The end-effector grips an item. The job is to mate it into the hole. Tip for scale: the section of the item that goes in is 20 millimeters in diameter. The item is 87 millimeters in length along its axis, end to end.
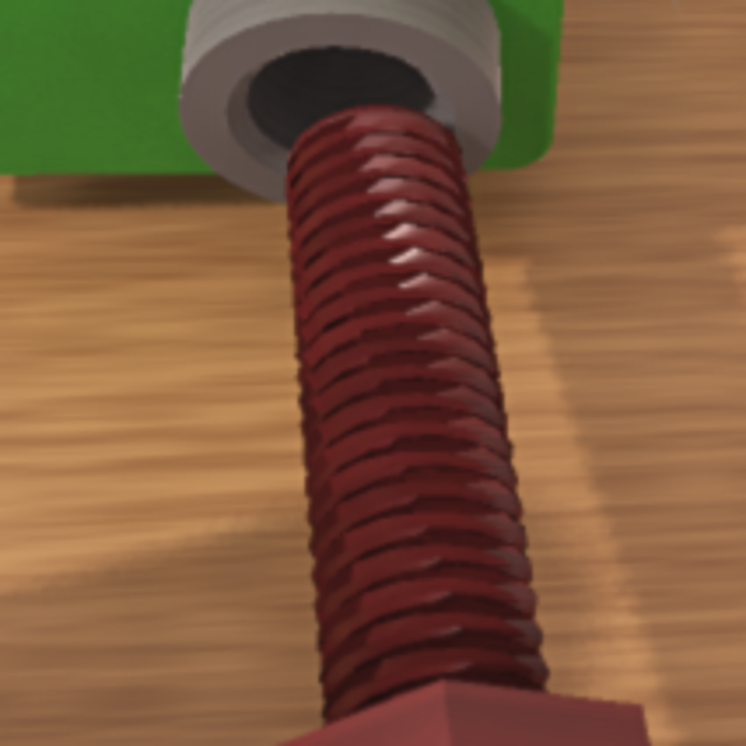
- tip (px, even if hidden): (374,164)
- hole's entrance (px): (341,120)
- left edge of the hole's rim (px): (245,117)
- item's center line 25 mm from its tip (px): (395,345)
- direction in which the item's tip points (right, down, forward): [-0.15, -0.75, 0.64]
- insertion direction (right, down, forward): [-0.04, -0.83, 0.55]
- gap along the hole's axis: 1.6 mm
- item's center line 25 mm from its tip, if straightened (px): (369,363)
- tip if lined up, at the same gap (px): (341,133)
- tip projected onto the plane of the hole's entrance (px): (374,152)
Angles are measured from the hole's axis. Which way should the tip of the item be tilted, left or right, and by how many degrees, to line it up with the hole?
Right, 6 degrees
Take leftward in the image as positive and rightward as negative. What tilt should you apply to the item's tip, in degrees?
-6°
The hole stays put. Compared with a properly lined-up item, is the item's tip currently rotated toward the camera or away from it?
The tip is rotated 8° away from the camera.
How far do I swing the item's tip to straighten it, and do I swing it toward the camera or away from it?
8°, toward the camera
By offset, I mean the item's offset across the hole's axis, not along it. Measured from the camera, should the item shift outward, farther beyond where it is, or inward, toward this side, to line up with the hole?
Inward
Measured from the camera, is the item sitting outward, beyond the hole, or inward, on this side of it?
Outward
